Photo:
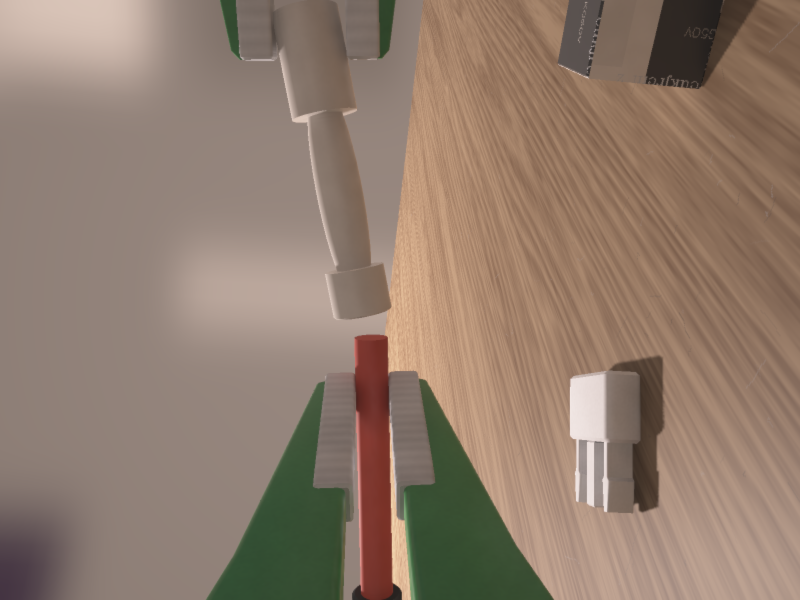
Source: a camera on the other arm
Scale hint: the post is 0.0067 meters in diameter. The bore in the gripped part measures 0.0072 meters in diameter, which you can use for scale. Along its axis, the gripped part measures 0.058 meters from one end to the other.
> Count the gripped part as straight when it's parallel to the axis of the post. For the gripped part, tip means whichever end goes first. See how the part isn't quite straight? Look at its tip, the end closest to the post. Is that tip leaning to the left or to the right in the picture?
Right
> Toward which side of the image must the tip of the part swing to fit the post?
Left
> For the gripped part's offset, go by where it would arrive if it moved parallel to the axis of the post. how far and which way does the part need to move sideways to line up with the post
1 mm right
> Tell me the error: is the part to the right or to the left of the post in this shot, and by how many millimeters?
To the left, 1 millimeter
